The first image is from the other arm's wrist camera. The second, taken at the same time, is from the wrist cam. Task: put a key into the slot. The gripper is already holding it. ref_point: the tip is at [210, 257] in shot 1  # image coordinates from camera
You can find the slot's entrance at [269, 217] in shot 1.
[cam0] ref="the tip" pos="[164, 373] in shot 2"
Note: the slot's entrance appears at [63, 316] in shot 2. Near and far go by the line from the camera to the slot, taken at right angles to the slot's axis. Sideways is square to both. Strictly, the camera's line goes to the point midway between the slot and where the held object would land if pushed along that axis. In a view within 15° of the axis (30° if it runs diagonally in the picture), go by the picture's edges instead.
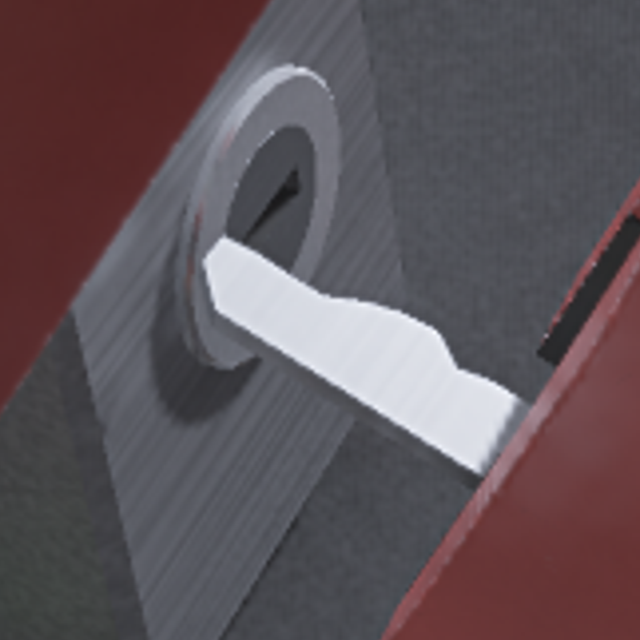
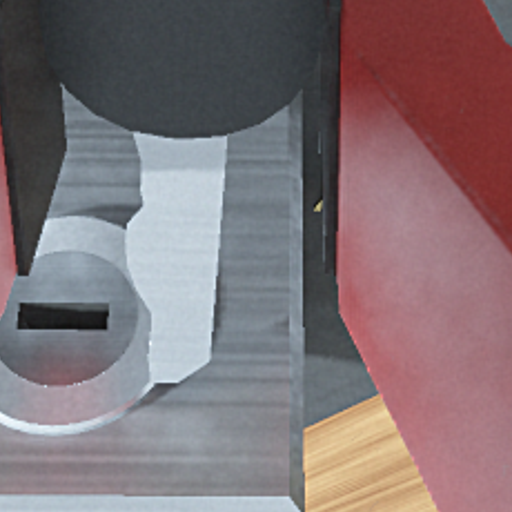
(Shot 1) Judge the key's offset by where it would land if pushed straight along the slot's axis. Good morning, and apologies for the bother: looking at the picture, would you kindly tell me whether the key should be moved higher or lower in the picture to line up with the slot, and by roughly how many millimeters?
Higher, by 4 mm
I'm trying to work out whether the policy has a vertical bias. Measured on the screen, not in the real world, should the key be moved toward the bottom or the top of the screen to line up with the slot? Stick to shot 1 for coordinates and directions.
Top
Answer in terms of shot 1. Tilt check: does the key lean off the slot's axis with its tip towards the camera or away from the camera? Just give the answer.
towards
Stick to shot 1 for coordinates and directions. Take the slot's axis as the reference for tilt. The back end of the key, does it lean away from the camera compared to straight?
Yes
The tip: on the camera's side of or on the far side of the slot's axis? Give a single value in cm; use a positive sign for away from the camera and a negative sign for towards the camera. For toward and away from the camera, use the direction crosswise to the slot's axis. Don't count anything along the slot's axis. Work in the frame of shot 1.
-1.1
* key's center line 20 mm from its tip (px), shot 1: [446, 403]
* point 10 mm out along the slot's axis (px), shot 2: [49, 268]
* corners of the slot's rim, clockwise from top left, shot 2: [19, 302], [109, 303], [107, 330], [16, 329]
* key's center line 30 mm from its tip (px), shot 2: [178, 104]
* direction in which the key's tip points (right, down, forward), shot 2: [-0.09, 0.81, 0.57]
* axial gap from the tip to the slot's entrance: 0.2 cm
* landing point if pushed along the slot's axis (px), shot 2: [165, 382]
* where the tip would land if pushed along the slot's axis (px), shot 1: [187, 251]
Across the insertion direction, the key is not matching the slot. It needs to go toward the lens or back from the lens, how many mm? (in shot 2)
Back from the lens, 9 mm.
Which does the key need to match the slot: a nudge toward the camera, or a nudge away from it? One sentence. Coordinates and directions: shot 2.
It needs a nudge away from the camera.
